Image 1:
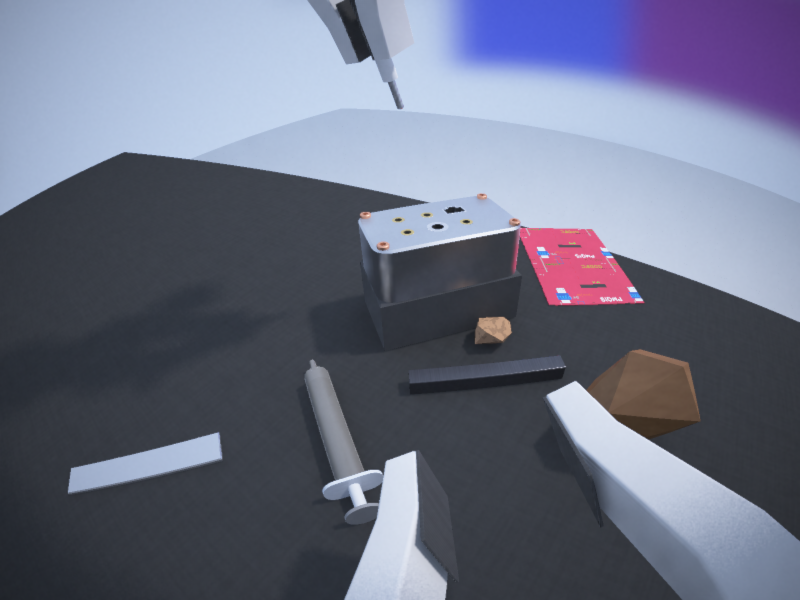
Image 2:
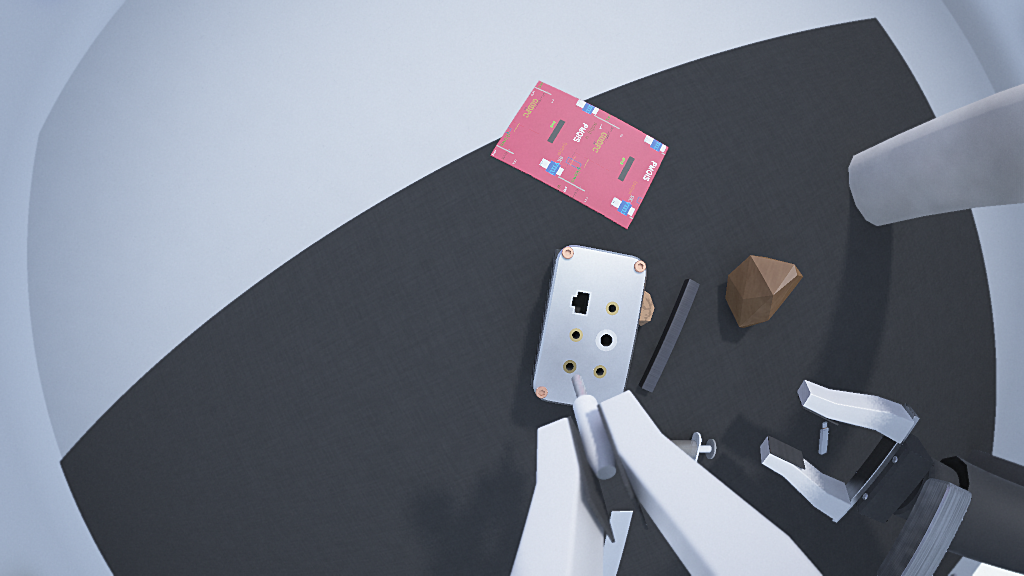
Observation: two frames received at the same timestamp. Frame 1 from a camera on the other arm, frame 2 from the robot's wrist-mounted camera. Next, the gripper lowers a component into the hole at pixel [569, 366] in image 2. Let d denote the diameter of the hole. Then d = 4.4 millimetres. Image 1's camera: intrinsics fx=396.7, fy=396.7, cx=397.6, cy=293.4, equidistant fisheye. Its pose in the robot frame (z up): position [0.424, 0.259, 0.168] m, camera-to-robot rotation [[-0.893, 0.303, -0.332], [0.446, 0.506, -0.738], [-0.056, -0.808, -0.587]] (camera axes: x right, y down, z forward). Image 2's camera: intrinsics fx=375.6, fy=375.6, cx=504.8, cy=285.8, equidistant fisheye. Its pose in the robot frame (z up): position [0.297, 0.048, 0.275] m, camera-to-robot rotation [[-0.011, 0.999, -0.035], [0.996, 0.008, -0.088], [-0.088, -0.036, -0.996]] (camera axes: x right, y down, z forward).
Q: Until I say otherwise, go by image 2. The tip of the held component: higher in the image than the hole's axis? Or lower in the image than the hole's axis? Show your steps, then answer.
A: Leading end at (576, 378), hole at (569, 366)
Gap along the axis ≈ 65.0 mm
Pushed straight in, it lands at (564, 353)
Its miss has a component of 12.7 px toward the top of the picture
Scale that way ≈ 1.77 px/mm
Offset = 12.7 / 1.77 = 7.2 mm
Answer: Higher

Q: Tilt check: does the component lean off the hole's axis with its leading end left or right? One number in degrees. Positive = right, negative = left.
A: -5

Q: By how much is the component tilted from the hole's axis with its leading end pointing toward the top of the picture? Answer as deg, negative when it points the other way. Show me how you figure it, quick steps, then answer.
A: Leading end at (576, 378)
50 mm back along its center line: (605, 469)
If it were straight, that would be at (595, 418)
The difference has a component of 56.3 px toward the bottom of the picture
At about 3.46 px/mm, that's 56.3 / 3.46 = 16.3 mm
Its rear end leans asin(16.3 / 50) = 19° that way, so its leading end points toward the top of the picture
Answer: 19
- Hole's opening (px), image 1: (398, 219)
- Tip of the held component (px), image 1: (400, 108)
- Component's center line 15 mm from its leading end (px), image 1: (392, 84)
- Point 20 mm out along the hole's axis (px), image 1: (396, 188)
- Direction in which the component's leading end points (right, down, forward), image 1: [0.30, 0.62, 0.72]
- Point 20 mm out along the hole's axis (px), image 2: (573, 373)
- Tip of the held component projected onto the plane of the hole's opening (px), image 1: (406, 215)

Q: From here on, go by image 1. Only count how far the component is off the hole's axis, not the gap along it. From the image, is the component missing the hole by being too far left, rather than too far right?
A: No

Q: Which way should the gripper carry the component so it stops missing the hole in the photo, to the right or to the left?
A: It should carry it to the left.
